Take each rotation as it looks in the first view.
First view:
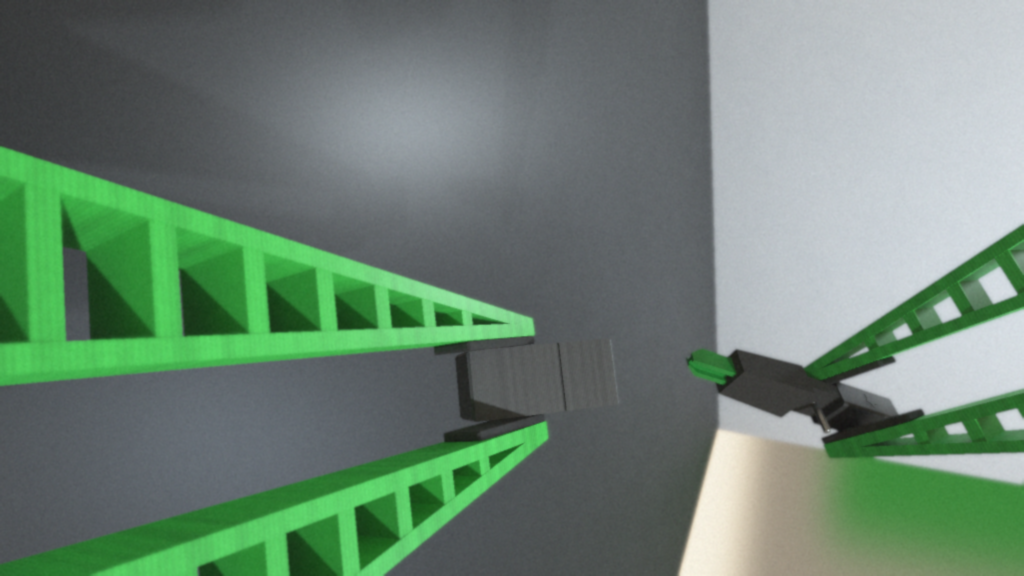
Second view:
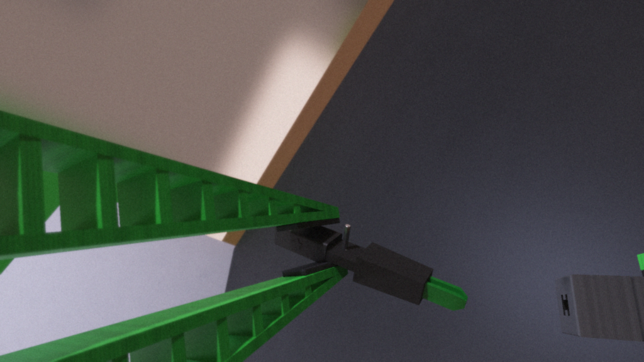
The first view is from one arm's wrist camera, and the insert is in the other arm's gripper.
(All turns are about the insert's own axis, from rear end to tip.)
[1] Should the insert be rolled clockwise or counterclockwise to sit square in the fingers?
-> Clockwise
